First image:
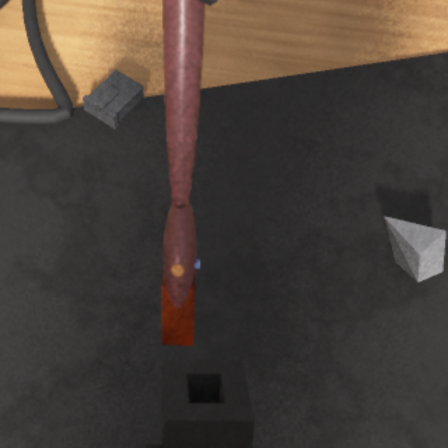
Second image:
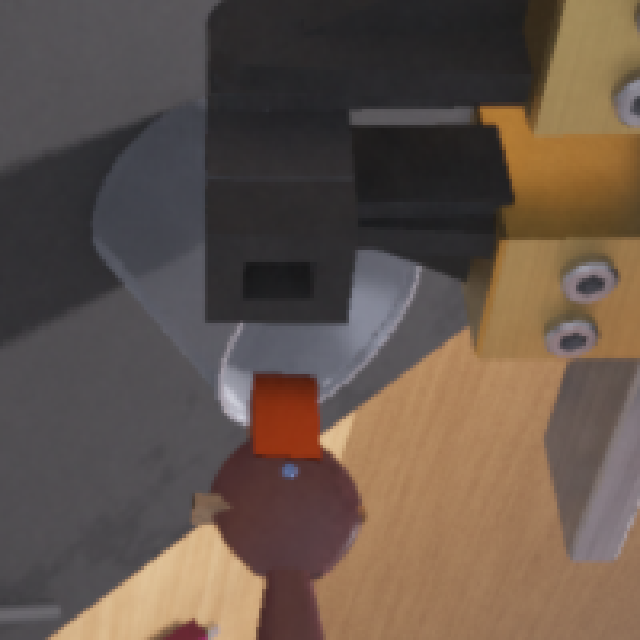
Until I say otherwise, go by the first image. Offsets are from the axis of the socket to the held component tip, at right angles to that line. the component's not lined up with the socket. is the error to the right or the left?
to the left

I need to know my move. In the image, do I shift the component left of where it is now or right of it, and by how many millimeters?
Right of it, 3.6 mm

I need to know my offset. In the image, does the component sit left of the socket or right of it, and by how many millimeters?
Left of it, 3.6 mm
